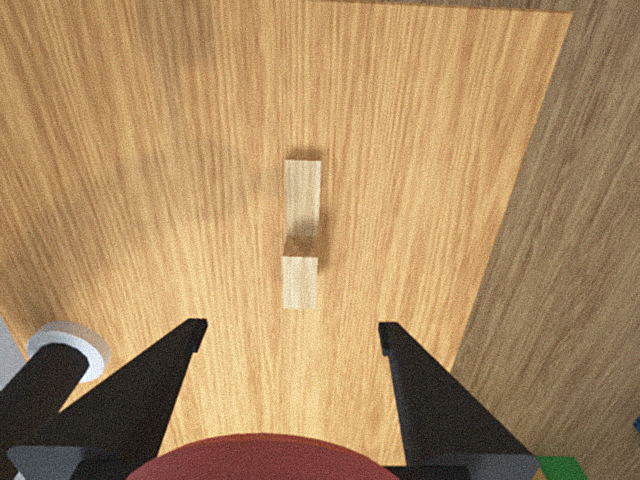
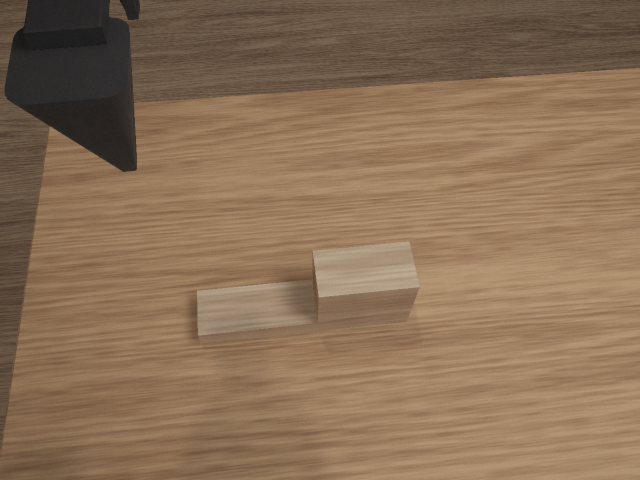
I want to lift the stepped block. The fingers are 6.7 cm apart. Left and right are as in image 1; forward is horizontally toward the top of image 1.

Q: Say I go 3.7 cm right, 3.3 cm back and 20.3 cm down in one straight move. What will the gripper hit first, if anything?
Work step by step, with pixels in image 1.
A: Path of the gripper's tip: [293, 323] to [349, 198]
Height above the table: 20.7 cm to 0.4 cm
After 20.0 cm, a finger hits the stepped block at [310, 202].
Answer: The stepped block
